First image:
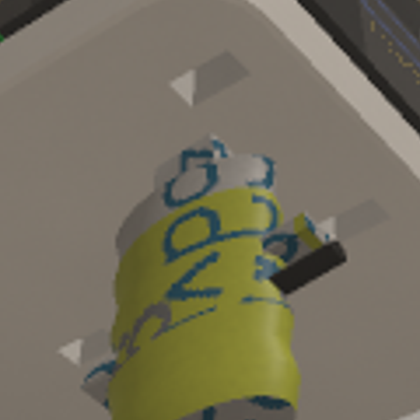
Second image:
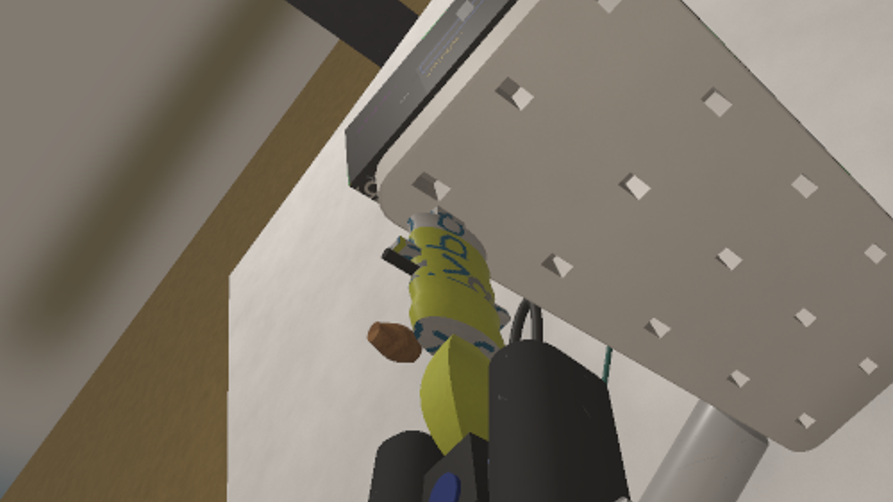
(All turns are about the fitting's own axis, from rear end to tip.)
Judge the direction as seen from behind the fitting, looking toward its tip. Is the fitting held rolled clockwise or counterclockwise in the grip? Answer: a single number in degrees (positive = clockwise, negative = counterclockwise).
-1
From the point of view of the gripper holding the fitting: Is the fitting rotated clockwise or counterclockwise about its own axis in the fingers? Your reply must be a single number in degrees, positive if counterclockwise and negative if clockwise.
1
